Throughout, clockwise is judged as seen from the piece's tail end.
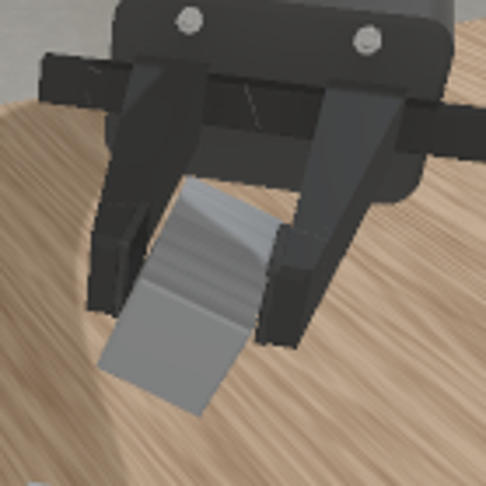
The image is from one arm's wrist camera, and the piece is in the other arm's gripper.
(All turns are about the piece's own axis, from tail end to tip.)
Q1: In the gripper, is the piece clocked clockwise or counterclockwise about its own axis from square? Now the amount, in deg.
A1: 18° counterclockwise
